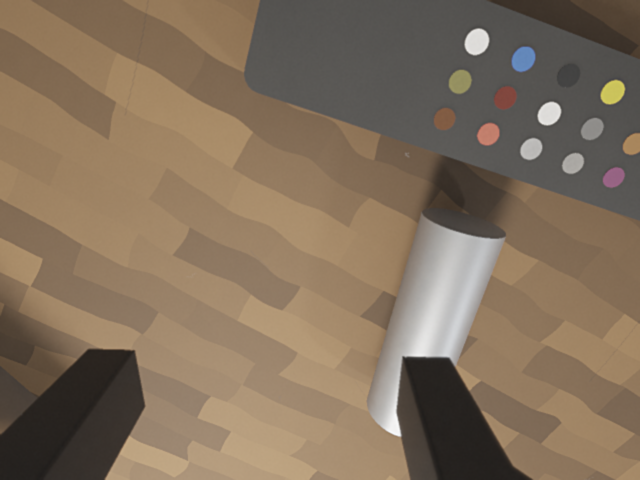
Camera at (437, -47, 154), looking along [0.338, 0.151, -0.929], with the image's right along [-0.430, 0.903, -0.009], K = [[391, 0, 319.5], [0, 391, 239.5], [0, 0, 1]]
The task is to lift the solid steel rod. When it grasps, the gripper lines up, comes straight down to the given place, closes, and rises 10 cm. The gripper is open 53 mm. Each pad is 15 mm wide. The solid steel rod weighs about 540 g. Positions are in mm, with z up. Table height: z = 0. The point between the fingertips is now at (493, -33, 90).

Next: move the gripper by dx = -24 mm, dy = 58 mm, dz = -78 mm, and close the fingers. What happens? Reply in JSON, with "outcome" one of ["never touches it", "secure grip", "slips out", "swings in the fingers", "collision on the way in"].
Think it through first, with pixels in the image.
Open fingertips: (388, 247) and (523, 250)
Their height above the table: 12 mm
Way in: clear.
The fingers overlap it by 19 mm from their tips.
Width at the pads: 33 mm
Once gripped, the pads press on it about 10° from head-on.
Weight: about 540 g
Center of mass: (428, 325), 34 mm horizontally from the middle of where it's gripped
That's more twist than the pads can resist.
Answer: {"outcome": "swings in the fingers"}
